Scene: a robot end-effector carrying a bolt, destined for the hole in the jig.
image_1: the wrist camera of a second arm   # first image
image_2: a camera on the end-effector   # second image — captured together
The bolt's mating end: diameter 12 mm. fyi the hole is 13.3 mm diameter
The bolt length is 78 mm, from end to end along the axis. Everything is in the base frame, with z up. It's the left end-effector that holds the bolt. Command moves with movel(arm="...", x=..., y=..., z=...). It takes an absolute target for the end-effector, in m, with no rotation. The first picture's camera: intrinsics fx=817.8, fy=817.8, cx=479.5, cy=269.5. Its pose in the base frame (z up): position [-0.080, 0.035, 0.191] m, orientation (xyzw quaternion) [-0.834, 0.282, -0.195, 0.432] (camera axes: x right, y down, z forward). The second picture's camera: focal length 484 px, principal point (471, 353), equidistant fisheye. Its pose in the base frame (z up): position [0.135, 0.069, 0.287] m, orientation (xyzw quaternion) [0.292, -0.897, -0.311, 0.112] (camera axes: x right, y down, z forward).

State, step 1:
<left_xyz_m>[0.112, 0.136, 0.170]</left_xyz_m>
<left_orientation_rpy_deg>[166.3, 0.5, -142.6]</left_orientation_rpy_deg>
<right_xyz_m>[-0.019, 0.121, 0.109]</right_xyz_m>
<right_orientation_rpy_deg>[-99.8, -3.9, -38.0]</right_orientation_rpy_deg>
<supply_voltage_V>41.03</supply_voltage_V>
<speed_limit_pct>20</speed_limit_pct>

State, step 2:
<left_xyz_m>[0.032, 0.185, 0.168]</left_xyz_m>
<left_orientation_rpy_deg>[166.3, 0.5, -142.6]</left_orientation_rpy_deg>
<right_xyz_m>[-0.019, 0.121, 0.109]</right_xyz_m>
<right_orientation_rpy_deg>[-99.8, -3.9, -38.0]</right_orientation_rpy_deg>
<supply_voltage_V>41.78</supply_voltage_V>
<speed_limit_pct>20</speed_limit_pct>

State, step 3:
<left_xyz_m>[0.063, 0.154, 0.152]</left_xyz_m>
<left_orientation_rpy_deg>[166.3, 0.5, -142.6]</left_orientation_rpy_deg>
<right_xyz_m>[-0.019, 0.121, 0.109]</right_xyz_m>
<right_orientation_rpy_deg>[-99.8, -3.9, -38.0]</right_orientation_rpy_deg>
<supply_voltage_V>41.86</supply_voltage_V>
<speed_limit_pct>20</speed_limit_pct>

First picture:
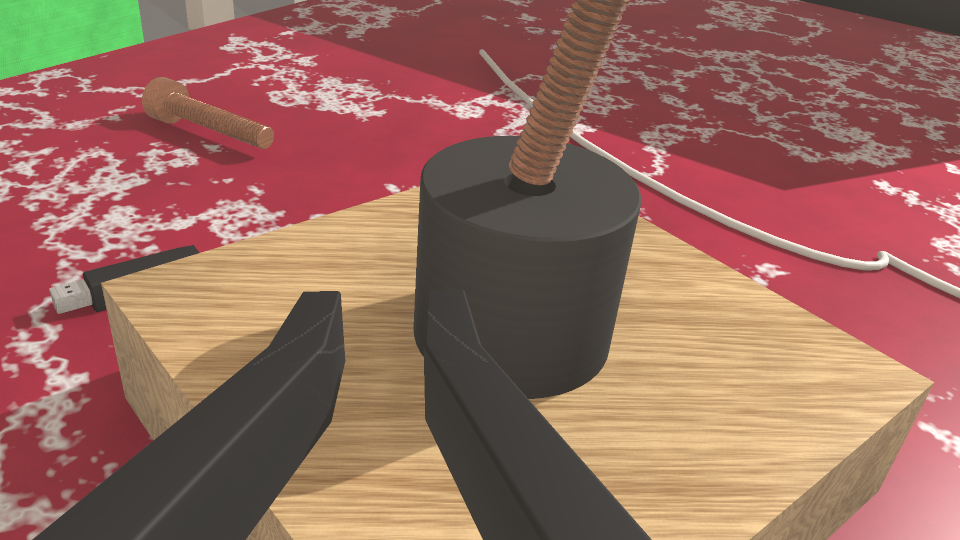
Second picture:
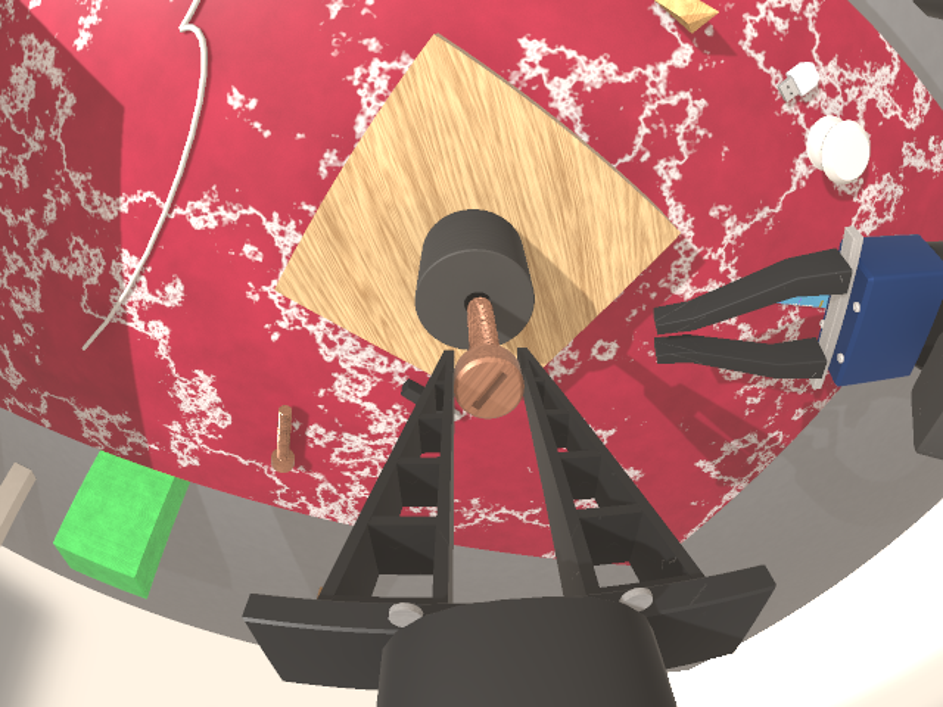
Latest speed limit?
20%

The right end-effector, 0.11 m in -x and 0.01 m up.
movel(arm="right", x=-0.129, y=0.121, z=0.119)
